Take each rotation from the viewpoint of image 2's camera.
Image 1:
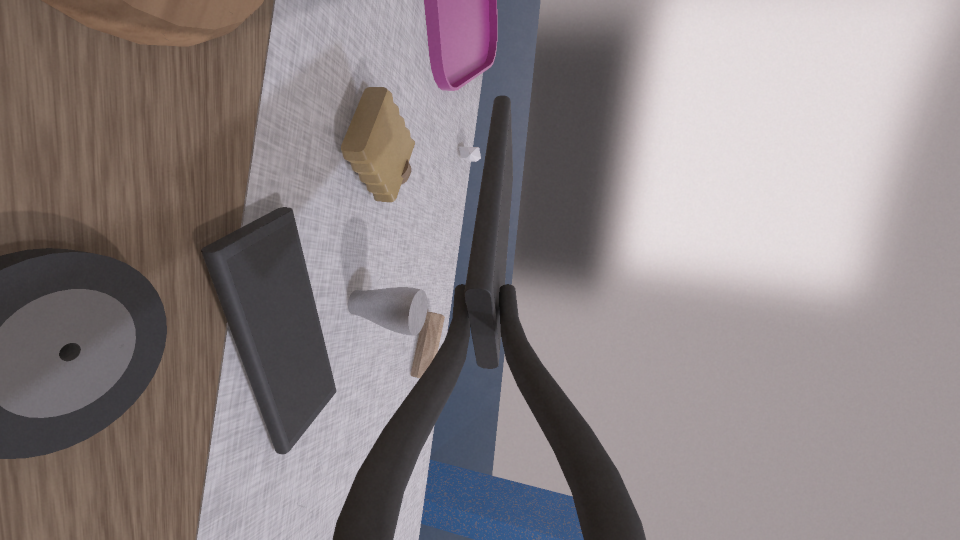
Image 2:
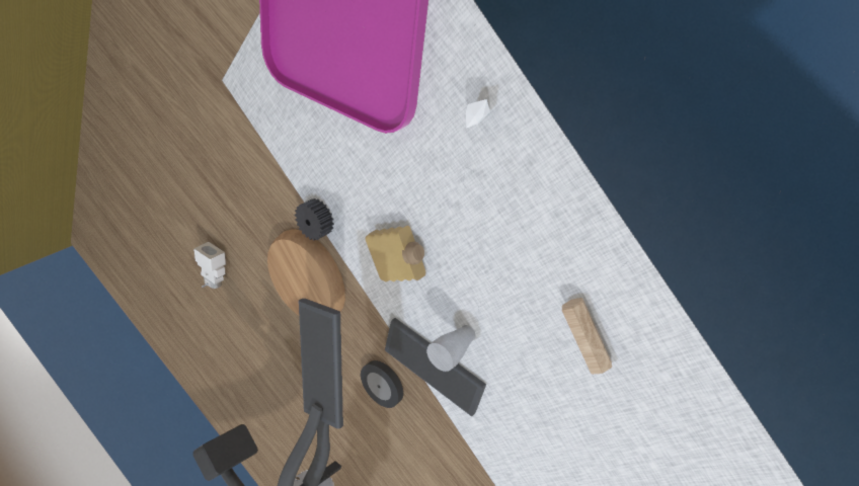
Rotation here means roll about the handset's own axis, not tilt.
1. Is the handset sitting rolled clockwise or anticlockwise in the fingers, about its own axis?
Clockwise

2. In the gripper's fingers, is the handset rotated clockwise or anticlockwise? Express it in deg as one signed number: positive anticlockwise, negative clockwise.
-5
